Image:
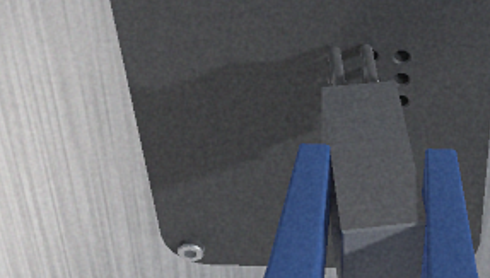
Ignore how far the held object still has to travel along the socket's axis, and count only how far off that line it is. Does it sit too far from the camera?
No.
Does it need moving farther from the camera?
Yes.
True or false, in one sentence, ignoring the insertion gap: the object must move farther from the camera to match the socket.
True, it must move farther from the camera.
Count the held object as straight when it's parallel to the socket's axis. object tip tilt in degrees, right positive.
-10
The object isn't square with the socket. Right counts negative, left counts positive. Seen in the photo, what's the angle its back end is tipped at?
-10°
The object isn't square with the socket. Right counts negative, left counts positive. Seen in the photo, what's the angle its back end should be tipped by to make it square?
10°
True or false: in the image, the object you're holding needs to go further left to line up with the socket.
False
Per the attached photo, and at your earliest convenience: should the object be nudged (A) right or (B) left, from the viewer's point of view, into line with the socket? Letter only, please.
A
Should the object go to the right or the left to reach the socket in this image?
The right
